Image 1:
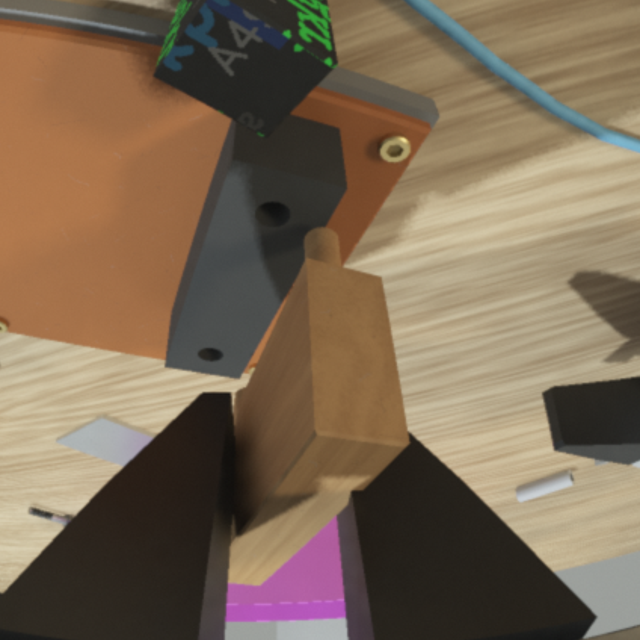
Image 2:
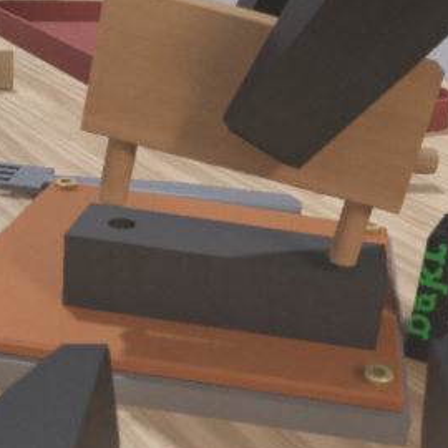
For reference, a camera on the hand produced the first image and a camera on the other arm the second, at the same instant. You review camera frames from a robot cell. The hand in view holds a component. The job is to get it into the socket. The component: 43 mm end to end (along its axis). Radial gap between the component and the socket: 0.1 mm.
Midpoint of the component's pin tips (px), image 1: [278, 327]
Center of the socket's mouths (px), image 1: [236, 296]
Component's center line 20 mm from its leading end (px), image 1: [278, 413]
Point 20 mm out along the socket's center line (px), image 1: [232, 385]
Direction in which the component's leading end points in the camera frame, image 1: [-0.02, -0.74, 0.67]
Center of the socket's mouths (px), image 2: [231, 239]
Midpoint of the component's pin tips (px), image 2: [226, 231]
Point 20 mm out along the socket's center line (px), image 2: [241, 150]
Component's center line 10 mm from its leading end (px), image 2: [238, 185]
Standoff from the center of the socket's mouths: 0.54 cm
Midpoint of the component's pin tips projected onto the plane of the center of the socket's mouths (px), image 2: [224, 256]
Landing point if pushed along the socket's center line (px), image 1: [278, 305]
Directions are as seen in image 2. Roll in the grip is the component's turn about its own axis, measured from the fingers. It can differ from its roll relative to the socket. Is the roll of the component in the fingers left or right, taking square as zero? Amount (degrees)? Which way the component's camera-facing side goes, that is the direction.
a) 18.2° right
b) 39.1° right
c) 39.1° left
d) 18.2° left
d
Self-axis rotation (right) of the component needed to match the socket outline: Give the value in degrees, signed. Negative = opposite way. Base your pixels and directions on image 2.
-0.6
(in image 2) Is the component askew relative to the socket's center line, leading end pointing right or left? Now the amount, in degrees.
7.4° left
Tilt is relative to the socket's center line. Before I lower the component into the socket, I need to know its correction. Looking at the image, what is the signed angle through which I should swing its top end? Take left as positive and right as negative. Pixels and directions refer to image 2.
7.4°
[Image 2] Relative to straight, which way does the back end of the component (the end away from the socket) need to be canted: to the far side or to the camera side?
Camera side
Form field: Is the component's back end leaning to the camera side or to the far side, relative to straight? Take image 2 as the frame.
The back end leans 1.8° to the far side.
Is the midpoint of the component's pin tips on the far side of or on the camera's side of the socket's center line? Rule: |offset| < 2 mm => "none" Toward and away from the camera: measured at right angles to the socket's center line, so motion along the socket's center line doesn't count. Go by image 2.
Camera's side
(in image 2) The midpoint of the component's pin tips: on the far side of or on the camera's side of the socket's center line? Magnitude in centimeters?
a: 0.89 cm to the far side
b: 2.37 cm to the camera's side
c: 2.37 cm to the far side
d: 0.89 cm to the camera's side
d
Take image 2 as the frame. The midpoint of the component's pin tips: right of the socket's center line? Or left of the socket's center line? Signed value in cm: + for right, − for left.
-0.12
